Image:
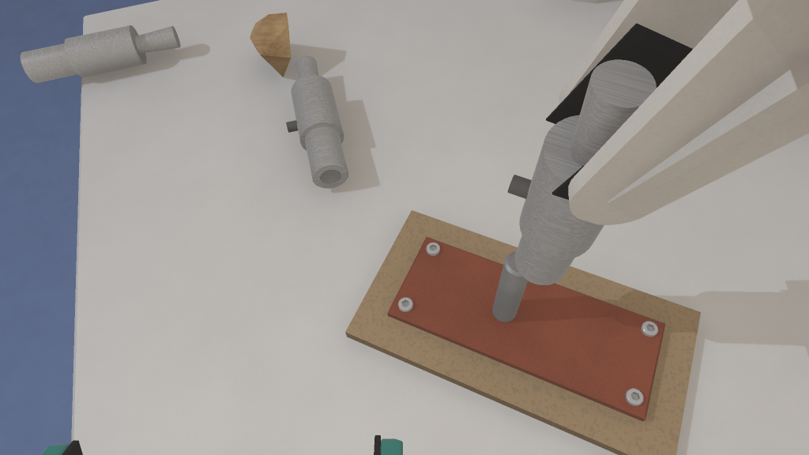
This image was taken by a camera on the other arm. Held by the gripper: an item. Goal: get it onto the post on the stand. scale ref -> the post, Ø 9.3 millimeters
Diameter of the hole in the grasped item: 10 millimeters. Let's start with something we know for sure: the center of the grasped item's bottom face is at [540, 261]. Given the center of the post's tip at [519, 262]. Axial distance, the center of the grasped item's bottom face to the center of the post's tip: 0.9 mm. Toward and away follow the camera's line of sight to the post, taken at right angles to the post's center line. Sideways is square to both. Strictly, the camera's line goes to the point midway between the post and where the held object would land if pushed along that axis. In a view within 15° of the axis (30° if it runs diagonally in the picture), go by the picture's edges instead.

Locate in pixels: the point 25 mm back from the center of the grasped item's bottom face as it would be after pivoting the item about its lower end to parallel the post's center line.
[557, 218]
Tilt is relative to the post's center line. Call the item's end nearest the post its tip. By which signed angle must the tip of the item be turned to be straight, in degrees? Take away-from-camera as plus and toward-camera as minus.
-5°
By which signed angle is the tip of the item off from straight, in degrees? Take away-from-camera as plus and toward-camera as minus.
+5°
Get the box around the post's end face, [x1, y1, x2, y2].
[508, 253, 530, 272]
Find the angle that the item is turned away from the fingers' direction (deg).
24 deg
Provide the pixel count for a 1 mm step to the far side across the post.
2.6
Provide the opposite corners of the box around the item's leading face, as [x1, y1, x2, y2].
[514, 238, 567, 285]
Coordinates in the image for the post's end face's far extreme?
[522, 253]
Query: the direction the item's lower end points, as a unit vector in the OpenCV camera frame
[0.04, 0.46, 0.89]
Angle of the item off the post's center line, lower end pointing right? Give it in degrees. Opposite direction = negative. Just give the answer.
-2
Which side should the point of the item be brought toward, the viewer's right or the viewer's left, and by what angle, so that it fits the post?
The viewer's right, 2°
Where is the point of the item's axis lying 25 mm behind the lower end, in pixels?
[557, 224]
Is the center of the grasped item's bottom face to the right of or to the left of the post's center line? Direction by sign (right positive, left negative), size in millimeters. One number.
6
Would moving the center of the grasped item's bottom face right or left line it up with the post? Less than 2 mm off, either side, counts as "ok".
left
